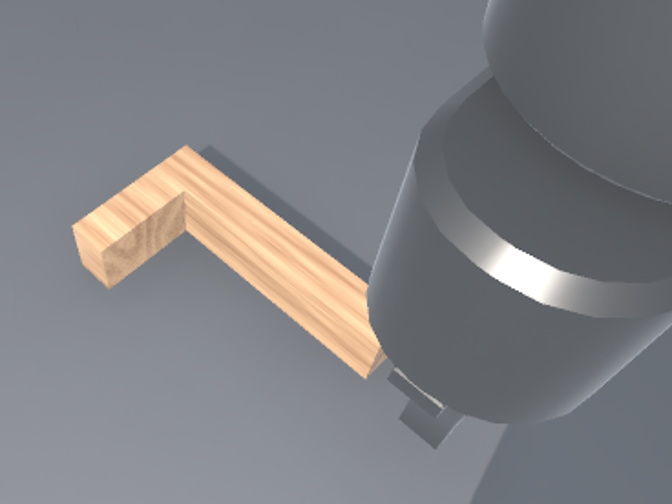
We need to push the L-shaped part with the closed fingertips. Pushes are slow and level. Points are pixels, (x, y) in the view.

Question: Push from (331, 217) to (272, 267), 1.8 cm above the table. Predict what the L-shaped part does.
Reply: It slides, and turns clockwise by about 20° (seen from above).
